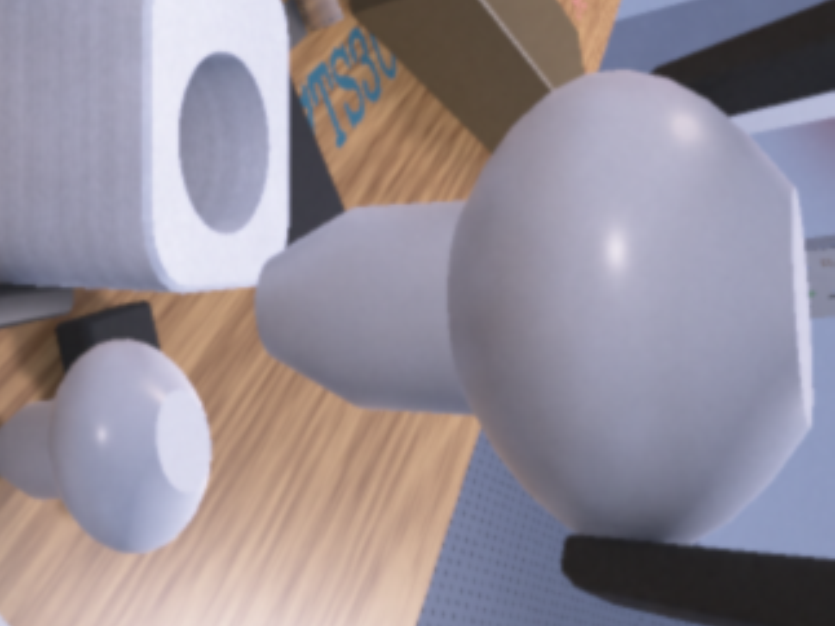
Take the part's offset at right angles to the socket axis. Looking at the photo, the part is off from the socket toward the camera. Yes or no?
Yes

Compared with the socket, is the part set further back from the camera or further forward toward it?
Further forward

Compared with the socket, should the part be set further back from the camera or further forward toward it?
Further back

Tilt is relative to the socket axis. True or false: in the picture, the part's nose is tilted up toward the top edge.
False

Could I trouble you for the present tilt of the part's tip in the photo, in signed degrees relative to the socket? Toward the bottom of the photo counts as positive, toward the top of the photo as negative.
+3.1°

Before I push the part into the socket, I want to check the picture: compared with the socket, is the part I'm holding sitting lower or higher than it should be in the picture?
lower

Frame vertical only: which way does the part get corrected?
Toward the top

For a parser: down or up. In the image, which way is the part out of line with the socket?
down

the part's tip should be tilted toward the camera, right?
no
